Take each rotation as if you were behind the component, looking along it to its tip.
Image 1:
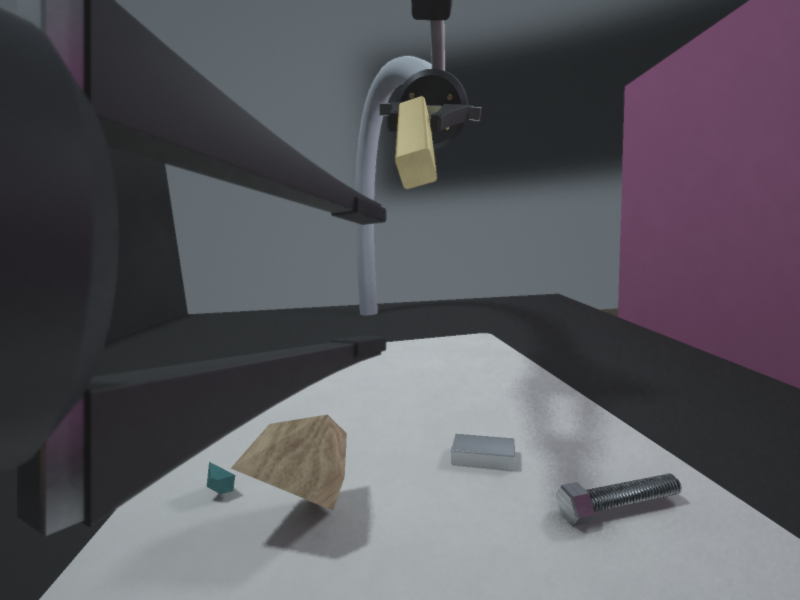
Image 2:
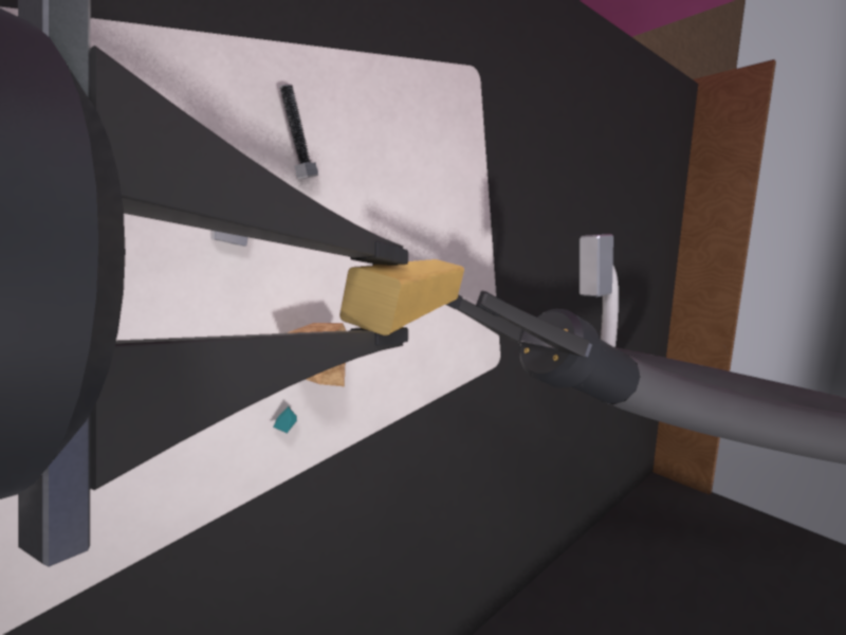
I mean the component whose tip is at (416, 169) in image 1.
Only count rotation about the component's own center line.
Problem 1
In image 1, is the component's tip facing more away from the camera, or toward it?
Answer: toward

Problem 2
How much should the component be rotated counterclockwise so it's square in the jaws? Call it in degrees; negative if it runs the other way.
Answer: 17
